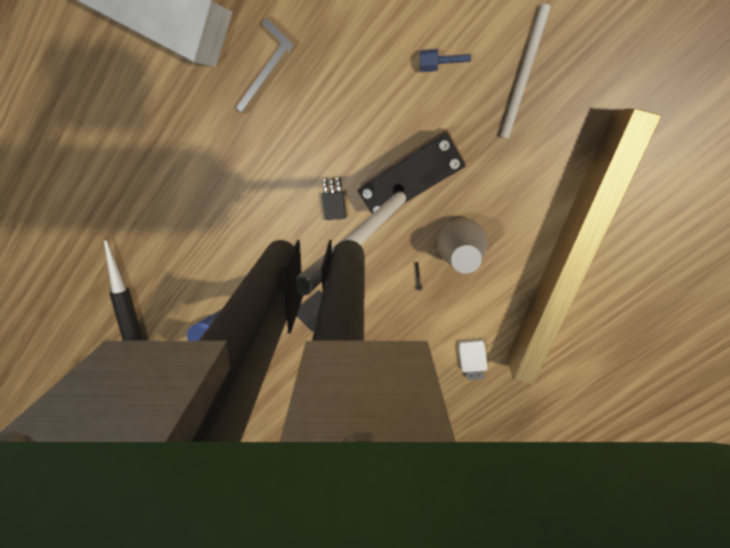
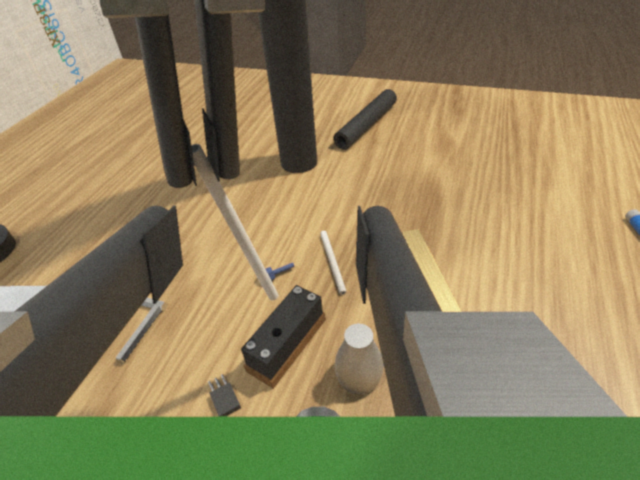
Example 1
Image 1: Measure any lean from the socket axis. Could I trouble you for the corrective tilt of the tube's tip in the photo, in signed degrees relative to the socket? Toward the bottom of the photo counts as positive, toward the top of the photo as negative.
+2°
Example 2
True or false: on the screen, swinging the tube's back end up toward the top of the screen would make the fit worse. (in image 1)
False
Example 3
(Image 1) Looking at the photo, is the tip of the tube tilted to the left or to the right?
To the right.
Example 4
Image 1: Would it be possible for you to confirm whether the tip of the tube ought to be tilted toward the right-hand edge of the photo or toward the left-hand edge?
It ought to be tilted toward the left-hand edge.
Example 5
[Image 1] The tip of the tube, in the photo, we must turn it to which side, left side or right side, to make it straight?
left
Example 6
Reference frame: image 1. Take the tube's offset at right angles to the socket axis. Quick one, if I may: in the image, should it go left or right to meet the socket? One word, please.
left
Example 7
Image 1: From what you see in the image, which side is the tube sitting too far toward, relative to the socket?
The right
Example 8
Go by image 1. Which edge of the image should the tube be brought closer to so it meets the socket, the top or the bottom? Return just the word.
bottom
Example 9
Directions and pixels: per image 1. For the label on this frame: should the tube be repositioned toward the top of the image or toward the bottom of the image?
Bottom
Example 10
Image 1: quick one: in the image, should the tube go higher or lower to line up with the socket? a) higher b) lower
b
